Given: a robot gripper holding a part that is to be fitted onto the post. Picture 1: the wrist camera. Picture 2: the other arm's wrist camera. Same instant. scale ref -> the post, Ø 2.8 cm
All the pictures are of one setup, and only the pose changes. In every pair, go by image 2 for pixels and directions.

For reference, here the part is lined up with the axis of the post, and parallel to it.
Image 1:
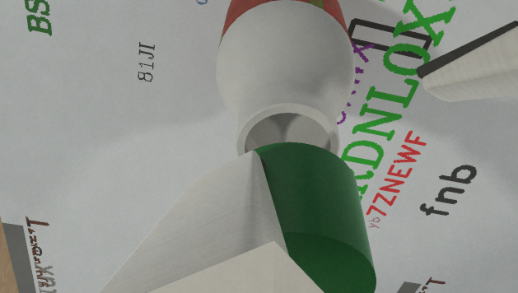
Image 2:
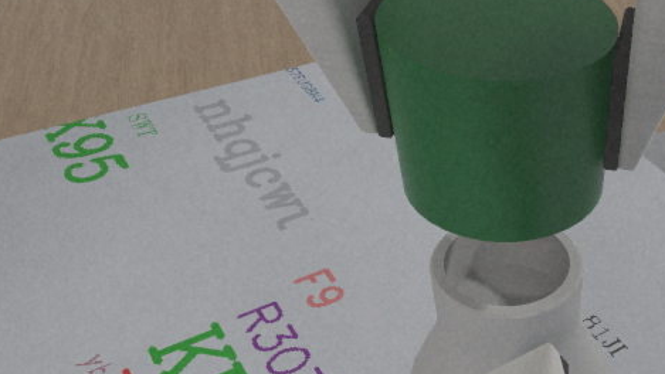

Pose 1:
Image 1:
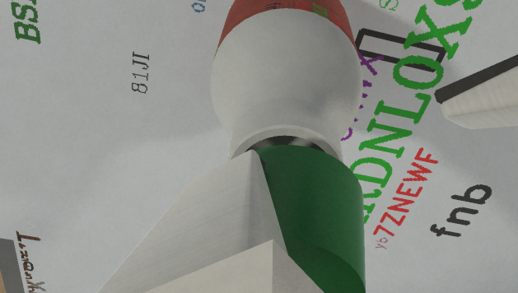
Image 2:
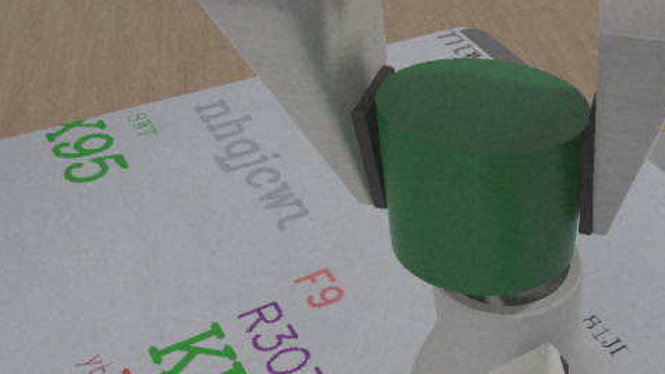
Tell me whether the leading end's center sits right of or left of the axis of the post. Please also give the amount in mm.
3.8 mm left
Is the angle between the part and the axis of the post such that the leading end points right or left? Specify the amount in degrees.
3 degrees left
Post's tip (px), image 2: [507, 261]

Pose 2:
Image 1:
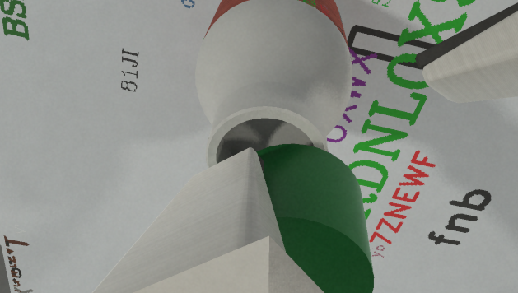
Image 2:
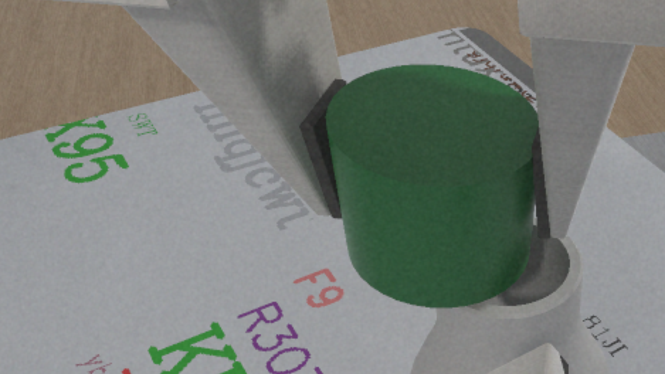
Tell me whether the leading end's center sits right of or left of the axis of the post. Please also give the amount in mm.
11.7 mm left
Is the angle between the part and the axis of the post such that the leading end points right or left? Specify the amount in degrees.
4 degrees left
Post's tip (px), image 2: [507, 261]

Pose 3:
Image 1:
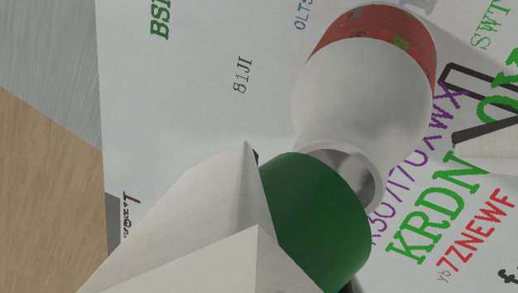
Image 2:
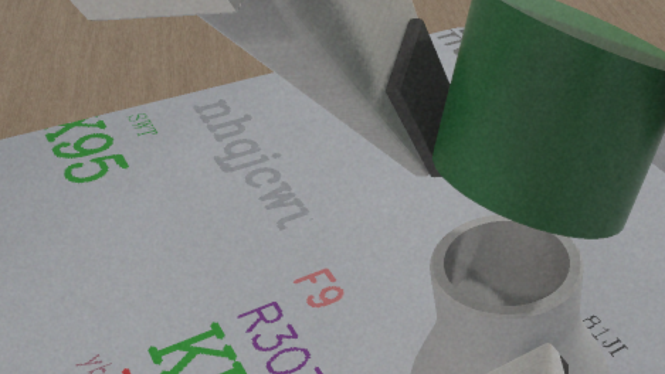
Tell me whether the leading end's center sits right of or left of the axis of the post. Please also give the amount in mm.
4.3 mm right
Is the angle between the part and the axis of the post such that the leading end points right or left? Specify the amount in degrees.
18 degrees left
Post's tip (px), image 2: [507, 261]

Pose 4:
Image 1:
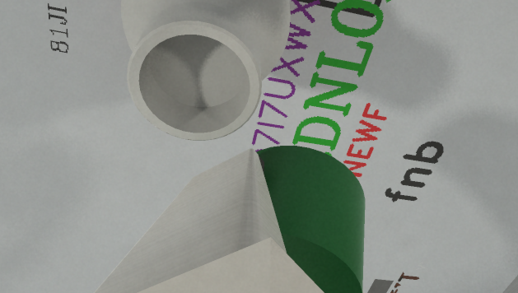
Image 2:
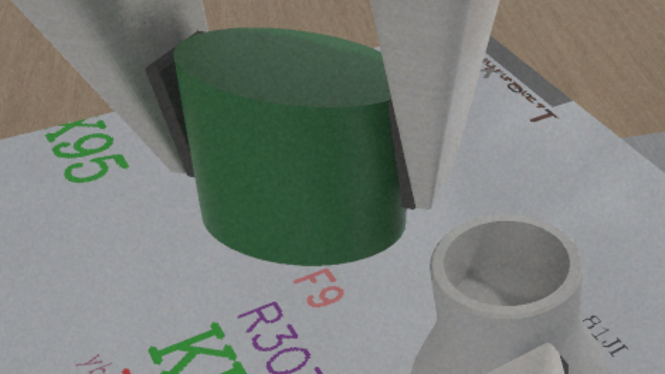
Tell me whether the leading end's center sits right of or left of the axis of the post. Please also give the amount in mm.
32.4 mm left
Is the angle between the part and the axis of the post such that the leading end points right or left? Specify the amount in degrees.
11 degrees left
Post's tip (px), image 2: [507, 261]

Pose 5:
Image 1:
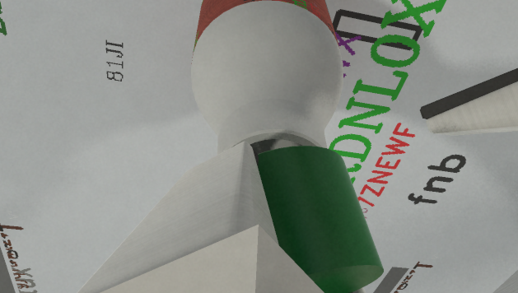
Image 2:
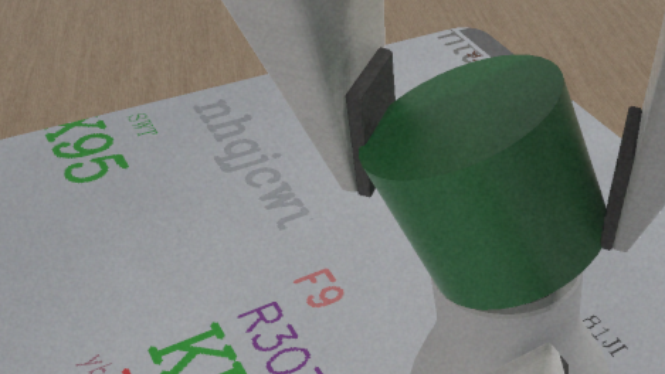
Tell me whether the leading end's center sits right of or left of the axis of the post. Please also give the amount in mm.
2.4 mm right
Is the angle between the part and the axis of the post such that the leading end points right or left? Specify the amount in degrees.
20 degrees right
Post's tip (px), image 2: [507, 261]
